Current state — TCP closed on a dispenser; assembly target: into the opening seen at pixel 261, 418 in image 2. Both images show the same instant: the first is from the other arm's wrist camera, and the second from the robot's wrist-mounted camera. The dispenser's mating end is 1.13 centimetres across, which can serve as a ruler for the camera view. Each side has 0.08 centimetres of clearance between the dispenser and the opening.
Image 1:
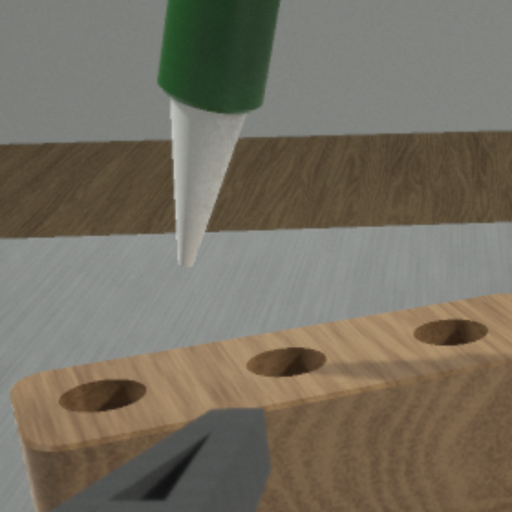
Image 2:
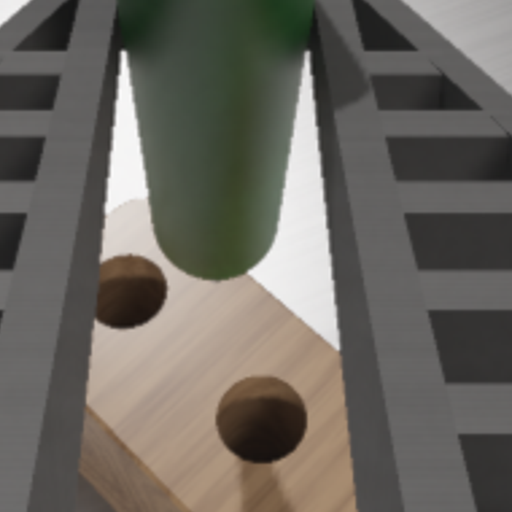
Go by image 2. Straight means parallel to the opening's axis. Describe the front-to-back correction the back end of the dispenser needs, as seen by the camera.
Leaning away from the camera
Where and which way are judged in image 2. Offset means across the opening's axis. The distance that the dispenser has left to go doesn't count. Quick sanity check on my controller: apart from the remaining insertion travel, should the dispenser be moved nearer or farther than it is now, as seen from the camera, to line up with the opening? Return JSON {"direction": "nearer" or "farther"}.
{"direction": "nearer"}
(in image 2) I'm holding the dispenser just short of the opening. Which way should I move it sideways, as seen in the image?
Right.
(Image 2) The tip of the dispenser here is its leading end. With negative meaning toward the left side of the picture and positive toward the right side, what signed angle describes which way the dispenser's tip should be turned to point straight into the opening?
+2°
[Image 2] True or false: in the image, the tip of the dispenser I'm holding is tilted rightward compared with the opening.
False
